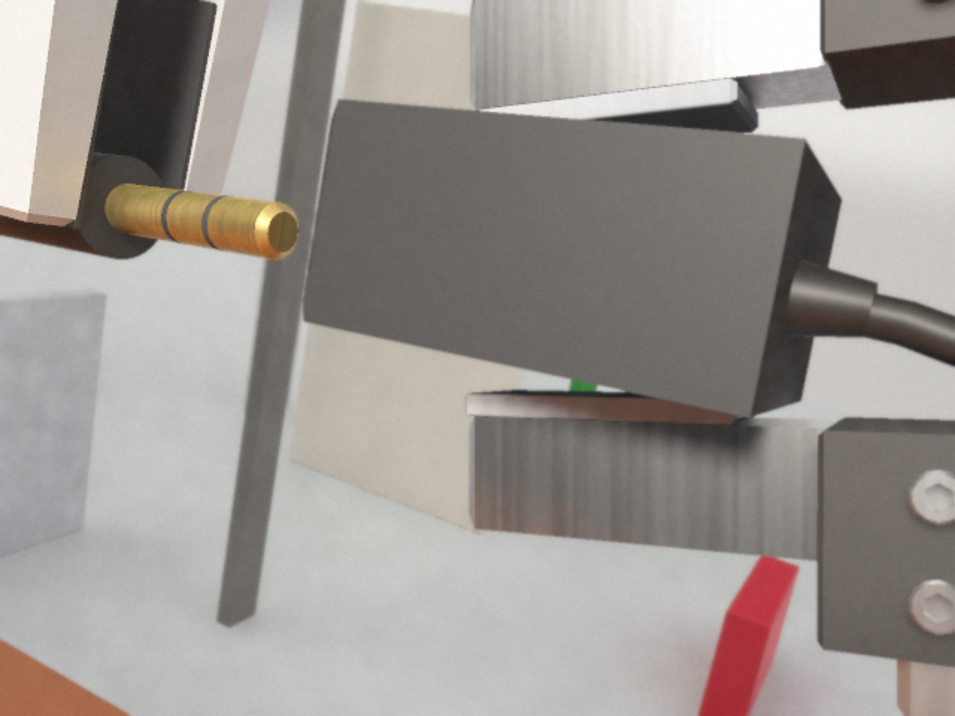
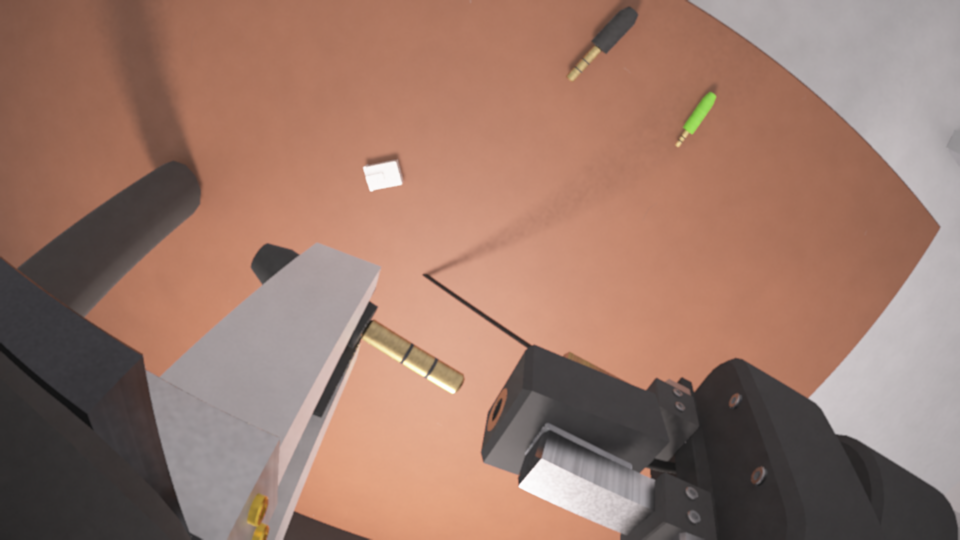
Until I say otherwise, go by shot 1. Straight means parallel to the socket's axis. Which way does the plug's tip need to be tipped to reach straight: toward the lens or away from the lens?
Away from the lens, by 9°.

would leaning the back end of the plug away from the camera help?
no

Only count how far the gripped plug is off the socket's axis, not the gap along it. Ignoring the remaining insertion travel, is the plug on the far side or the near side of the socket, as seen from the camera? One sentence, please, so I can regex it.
It is on the far side.

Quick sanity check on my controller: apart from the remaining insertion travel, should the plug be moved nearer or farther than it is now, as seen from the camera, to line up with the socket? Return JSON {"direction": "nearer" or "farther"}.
{"direction": "nearer"}

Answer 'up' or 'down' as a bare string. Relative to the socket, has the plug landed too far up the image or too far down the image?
down

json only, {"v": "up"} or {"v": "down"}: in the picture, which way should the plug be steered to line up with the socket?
{"v": "up"}
